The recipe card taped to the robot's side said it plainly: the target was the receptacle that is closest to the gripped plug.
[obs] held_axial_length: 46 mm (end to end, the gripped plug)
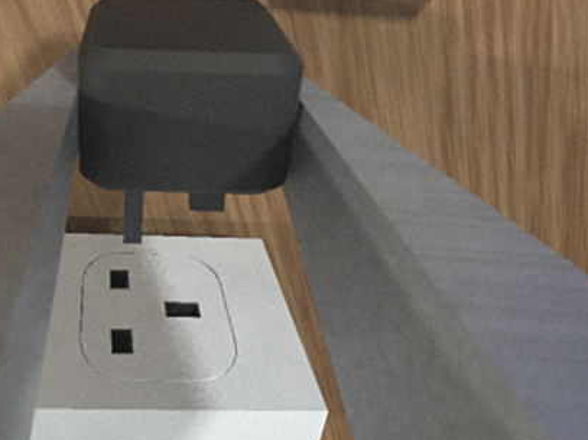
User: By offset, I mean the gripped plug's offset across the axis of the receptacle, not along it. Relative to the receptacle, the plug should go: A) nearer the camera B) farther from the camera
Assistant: B
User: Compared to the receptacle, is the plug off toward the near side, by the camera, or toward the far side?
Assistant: Toward the near side, 7.6 mm.
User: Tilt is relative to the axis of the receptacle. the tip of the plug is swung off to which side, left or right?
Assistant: right
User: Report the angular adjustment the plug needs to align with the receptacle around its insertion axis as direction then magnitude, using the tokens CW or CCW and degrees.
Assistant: CCW 3.7
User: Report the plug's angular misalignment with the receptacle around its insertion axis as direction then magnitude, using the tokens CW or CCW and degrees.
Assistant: CW 3.7
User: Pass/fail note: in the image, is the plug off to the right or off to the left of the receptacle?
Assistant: Off to the right
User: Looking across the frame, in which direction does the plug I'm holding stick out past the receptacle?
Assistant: To the right.
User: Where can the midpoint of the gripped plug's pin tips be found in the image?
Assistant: [173, 206]
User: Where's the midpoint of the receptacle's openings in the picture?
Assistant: [155, 309]
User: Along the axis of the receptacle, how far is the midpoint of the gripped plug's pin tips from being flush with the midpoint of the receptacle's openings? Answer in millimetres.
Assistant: 39.4 mm
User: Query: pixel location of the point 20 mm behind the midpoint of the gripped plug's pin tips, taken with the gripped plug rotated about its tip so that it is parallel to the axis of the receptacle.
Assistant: [182, 132]
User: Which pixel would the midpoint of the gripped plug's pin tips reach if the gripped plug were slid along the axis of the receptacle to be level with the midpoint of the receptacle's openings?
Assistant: [158, 331]
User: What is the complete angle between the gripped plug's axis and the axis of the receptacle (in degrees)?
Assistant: 2.8
